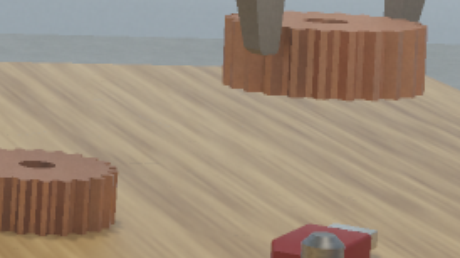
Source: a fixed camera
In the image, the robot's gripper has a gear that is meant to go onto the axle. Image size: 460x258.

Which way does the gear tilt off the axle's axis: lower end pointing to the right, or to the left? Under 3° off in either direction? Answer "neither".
neither
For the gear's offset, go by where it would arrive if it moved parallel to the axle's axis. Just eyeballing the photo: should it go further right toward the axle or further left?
It should go further right.
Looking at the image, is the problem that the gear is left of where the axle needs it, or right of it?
It's left of it.
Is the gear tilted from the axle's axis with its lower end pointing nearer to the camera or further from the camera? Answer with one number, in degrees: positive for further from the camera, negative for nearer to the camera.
-2
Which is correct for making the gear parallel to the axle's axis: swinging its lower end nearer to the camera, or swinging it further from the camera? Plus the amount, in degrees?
Further, 2°
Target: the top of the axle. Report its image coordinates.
(323, 234)
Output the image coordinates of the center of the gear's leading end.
(322, 87)
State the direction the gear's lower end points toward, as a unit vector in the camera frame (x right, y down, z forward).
[-0.04, 1.00, 0.07]
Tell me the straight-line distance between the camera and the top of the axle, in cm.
52.9 cm
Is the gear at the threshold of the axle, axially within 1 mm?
No
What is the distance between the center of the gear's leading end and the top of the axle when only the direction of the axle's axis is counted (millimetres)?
30.9 mm
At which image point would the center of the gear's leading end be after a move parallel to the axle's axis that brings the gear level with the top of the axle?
(311, 232)
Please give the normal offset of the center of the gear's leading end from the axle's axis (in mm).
2.8 mm
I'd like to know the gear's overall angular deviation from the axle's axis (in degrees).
3°
